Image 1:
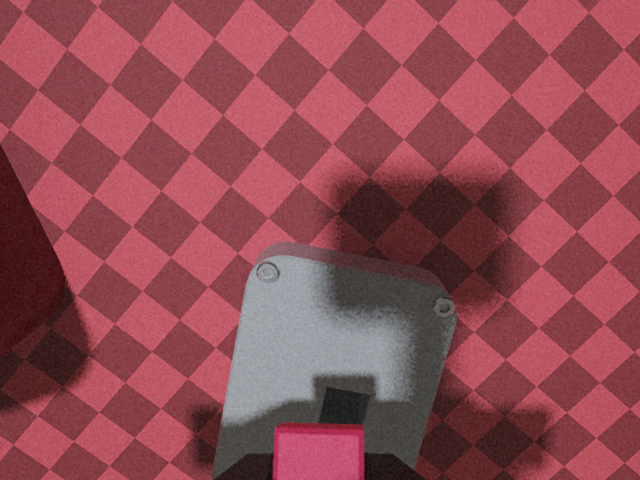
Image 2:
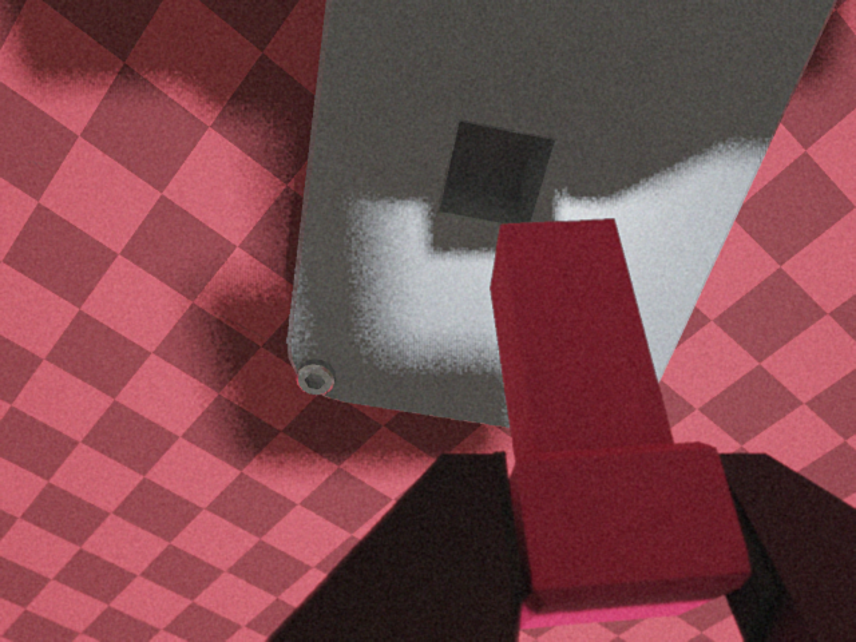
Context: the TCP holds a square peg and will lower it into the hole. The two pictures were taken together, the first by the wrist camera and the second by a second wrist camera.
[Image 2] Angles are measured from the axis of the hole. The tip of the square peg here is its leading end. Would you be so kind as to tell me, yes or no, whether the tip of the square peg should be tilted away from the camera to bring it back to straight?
Yes
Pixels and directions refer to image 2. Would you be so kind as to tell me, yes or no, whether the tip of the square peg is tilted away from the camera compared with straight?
No
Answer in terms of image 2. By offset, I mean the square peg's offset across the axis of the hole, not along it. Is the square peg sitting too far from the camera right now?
Yes
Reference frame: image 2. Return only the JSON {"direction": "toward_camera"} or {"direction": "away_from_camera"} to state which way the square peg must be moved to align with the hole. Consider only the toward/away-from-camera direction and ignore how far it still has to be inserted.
{"direction": "toward_camera"}
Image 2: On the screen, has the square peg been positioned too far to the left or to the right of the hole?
It has been positioned too far to the right.
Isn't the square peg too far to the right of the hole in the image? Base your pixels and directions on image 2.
Yes
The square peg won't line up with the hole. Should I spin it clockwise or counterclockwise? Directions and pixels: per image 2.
Spin it 12° clockwise.
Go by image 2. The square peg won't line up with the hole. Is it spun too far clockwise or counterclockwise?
It's spun 12° too far counterclockwise.
